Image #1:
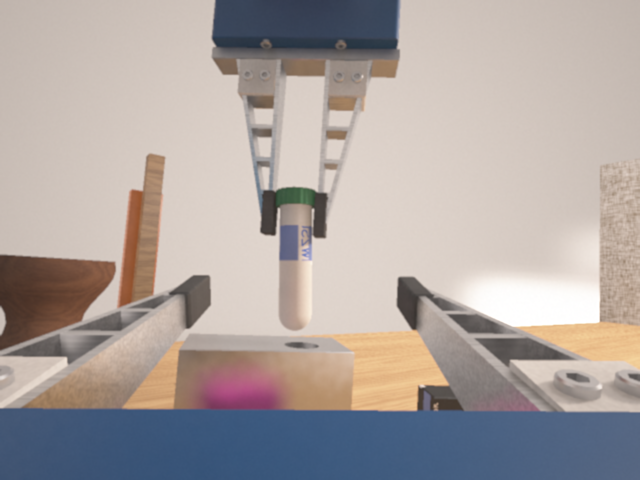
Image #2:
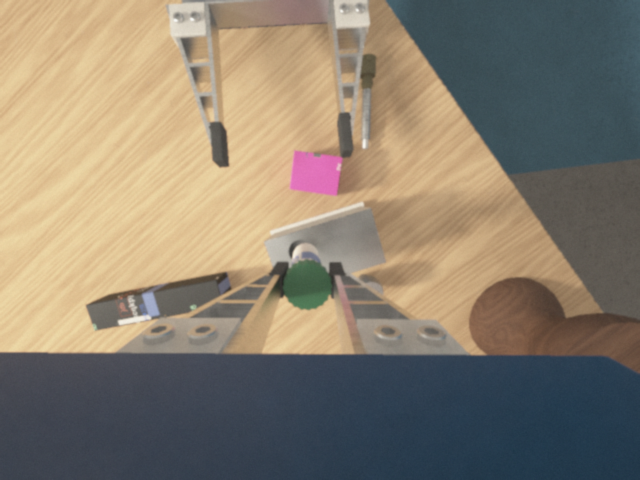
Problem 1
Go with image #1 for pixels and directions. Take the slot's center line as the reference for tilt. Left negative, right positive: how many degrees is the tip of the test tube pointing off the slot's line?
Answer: 3°
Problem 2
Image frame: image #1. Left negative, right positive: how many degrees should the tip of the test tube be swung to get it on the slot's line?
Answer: -3°
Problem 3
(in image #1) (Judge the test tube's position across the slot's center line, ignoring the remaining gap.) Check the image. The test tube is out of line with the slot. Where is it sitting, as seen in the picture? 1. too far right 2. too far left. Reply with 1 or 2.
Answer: 2
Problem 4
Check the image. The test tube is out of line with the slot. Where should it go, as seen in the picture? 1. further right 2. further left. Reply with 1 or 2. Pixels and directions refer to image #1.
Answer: 1
